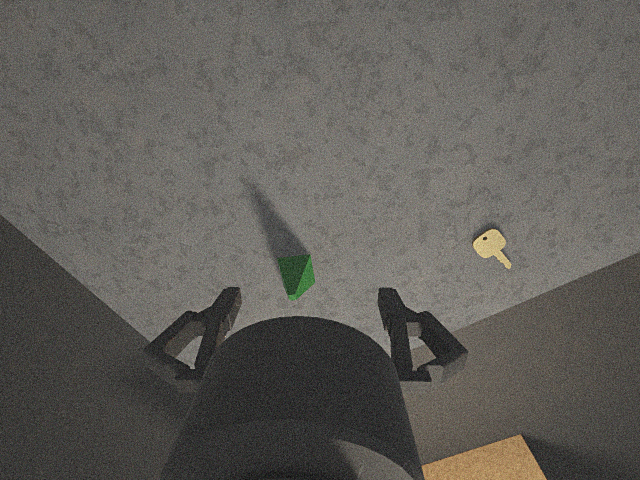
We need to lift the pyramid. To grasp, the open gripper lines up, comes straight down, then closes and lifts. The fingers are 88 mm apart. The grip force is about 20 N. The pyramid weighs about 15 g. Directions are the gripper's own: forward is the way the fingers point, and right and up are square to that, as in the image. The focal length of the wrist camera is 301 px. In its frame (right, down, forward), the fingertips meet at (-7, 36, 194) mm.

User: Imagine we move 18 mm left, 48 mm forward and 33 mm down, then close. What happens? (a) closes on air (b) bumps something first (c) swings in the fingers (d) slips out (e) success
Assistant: e

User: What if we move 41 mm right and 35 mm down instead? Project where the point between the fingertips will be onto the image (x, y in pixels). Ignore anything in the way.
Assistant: (369, 336)

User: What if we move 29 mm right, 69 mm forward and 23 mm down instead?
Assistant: (346, 269)
